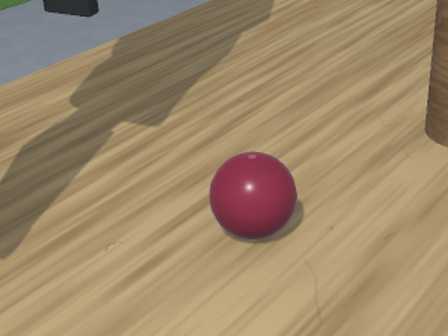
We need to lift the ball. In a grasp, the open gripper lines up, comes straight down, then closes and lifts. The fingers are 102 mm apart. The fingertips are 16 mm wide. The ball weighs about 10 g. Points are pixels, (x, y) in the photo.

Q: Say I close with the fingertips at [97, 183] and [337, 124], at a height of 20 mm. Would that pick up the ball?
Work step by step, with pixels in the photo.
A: Way in: clear.
Between the pads: nothing. They close 5 mm to the side of it.
Answer: No.
